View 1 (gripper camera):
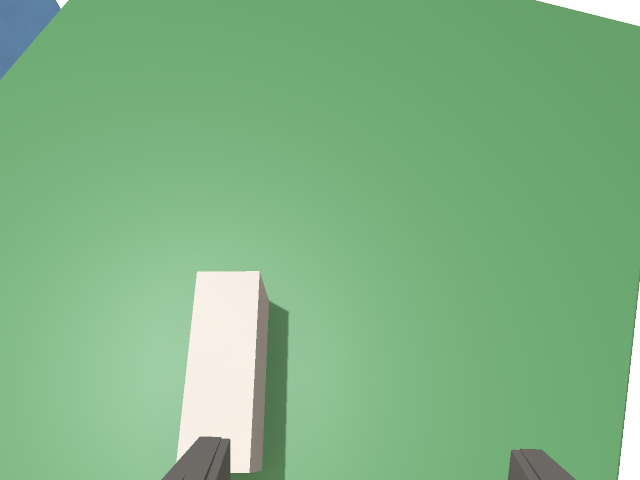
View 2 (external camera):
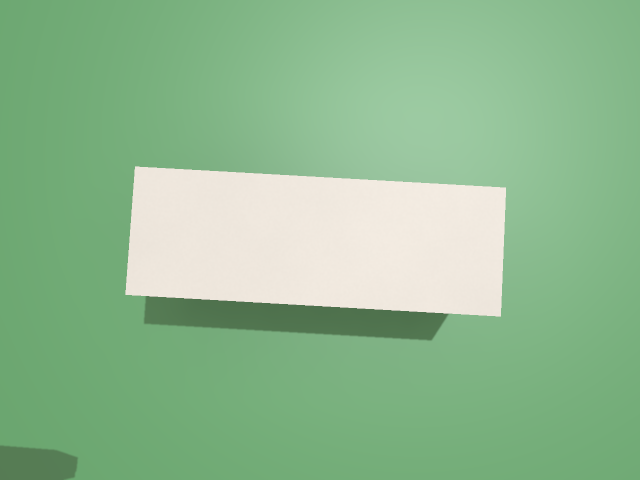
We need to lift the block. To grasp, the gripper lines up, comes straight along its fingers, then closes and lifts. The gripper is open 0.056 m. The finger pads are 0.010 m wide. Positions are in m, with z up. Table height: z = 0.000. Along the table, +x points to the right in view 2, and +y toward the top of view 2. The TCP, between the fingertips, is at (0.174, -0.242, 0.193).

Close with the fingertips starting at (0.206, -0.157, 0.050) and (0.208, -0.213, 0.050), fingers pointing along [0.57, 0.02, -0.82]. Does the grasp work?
Yes.
